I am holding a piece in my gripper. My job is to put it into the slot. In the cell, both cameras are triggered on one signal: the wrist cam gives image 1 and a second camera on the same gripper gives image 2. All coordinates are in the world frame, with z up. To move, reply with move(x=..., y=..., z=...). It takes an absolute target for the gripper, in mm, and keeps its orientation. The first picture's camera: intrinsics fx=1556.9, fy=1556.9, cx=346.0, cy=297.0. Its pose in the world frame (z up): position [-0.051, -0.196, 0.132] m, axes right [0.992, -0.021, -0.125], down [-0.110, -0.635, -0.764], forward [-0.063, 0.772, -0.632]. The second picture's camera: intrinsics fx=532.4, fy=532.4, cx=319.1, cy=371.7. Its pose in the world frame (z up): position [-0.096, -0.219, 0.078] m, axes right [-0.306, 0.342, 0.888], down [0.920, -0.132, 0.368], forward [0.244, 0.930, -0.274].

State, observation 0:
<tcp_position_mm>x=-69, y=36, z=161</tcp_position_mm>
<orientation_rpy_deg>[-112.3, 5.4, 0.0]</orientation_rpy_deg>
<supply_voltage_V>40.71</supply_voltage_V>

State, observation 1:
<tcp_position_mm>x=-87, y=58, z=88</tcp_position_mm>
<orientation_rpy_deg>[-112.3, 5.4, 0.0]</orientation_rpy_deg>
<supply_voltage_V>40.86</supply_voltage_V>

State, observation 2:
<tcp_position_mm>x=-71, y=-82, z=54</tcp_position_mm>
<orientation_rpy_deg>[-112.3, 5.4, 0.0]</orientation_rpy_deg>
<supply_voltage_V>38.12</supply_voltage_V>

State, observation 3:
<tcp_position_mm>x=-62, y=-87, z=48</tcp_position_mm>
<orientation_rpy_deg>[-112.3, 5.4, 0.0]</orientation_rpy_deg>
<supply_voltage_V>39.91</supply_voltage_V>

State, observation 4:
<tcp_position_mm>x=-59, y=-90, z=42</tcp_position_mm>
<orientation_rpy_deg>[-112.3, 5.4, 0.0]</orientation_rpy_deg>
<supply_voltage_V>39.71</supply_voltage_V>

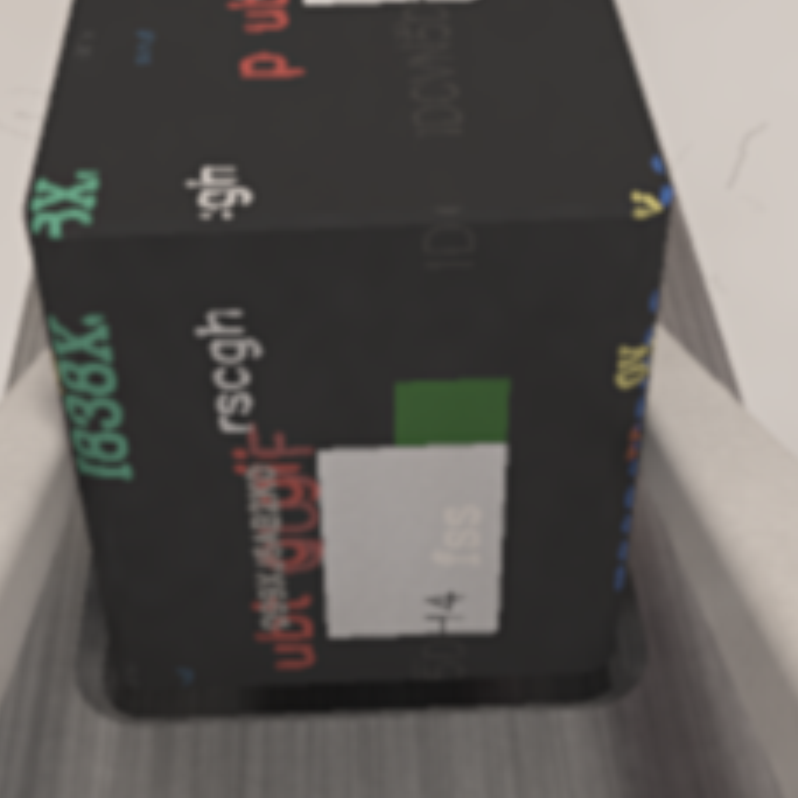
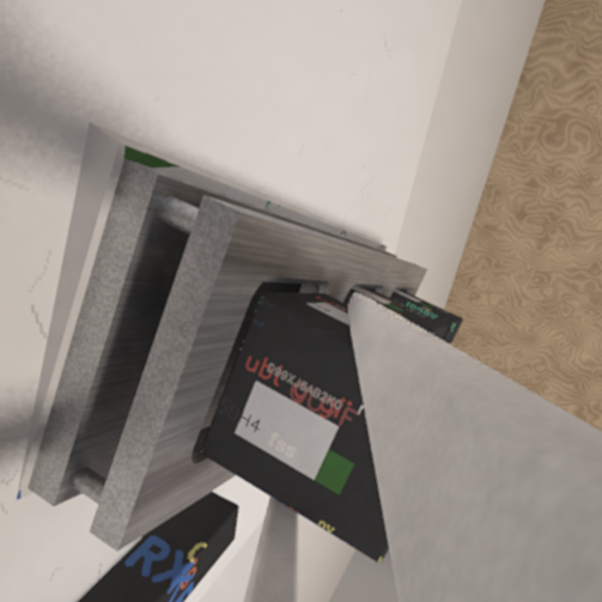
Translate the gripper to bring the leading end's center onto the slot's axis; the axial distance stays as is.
move(x=-59, y=-90, z=42)
